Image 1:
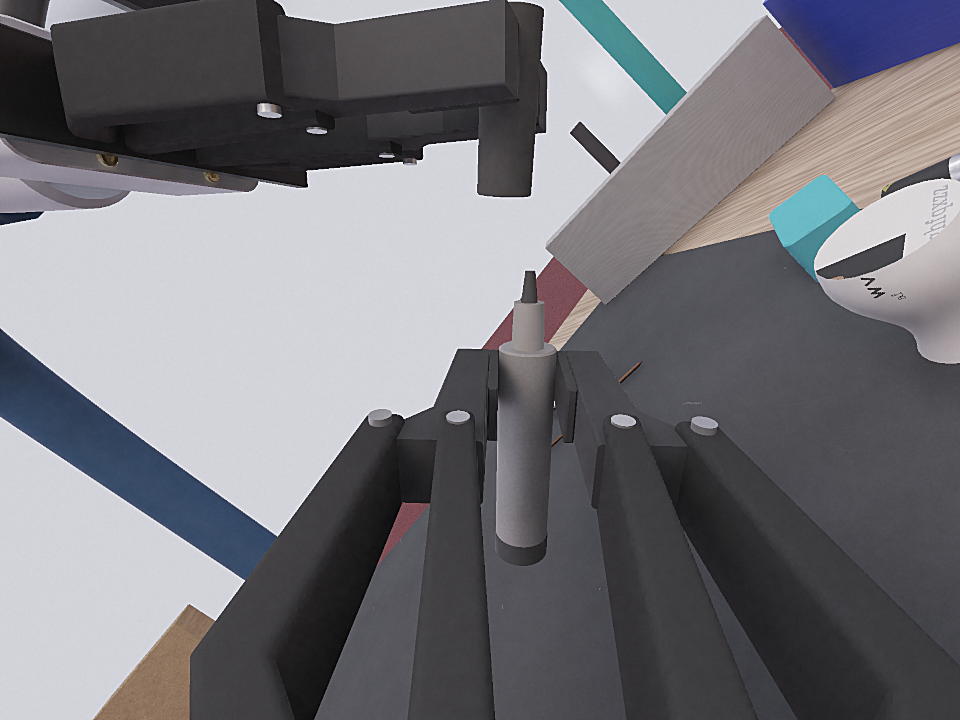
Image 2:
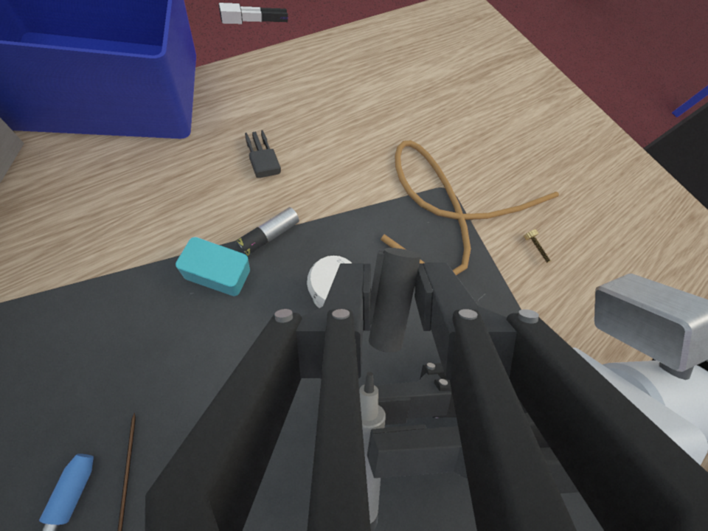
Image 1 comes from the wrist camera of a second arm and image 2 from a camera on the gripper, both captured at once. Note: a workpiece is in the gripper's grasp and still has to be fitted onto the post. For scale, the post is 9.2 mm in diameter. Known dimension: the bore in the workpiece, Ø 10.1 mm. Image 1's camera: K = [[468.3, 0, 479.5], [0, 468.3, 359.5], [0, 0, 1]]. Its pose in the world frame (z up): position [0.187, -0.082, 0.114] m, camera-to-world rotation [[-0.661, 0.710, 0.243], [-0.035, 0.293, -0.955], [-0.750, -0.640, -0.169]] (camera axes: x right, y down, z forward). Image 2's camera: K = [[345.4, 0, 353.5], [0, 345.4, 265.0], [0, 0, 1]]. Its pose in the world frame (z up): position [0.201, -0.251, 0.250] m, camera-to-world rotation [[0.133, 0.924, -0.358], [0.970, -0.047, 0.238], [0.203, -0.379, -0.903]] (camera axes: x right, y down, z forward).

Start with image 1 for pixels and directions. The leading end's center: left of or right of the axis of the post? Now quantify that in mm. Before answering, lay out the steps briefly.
Leading end at [504, 194], post at [530, 270]
Gap along the axis ≈ 19.1 mm
Pushed straight on, it lands at [502, 272]
Its miss has a component of 27.7 px left
Scale that way ≈ 3.77 px/mm
Offset = 27.7 / 3.77 = 7.3 mm
=> 7.3 mm left

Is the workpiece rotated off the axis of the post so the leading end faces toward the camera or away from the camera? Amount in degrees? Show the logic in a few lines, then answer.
If it were straight, the workpiece would be seen about 92° from end-on
It's seen about 85° from end-on
Its rear end leans 92 - 85 = 7° toward the camera, so its leading end points away from the camera
=> 7° away

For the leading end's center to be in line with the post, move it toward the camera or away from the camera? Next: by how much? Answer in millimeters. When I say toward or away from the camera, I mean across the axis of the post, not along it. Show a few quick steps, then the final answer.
Image 1: leading end at [504, 194], post at [530, 270]
Image 2: leading end at [385, 344], post at [369, 373]
Let g be the gap along the axis, d the offset away from image 1's camera, and s the offset to the right in image 1
s ≈ -7.4 mm
In image 1 it looks 18.6 mm out along the axis: 0.99 g + 0.11 d = 18.6
In image 2 it looks 5.4 mm across the axis (right is positive): -0.96 d - 0.28 s = 5.4
Solving: g = 19.2 mm, d = -3.5 mm
=> 3.5 mm away

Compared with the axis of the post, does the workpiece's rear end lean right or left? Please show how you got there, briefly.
Leading end at [504, 194]
10 mm back along its center line: [506, 151]
If it were straight, that would be at [504, 151]
The difference has a component of 1.4 px right
At about 4.11 px/mm, that's 1.4 / 4.11 = 0.3 mm
Its rear end leans asin(0.3 / 10) = 2° that way, so its leading end points left
=> right
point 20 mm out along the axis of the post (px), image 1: [533, 191]
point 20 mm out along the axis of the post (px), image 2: [372, 333]
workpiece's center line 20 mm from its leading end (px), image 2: [394, 297]
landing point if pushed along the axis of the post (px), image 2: [382, 383]

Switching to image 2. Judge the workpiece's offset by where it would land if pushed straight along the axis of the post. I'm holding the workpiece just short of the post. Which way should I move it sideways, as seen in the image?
Left.

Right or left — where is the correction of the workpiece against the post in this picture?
Left
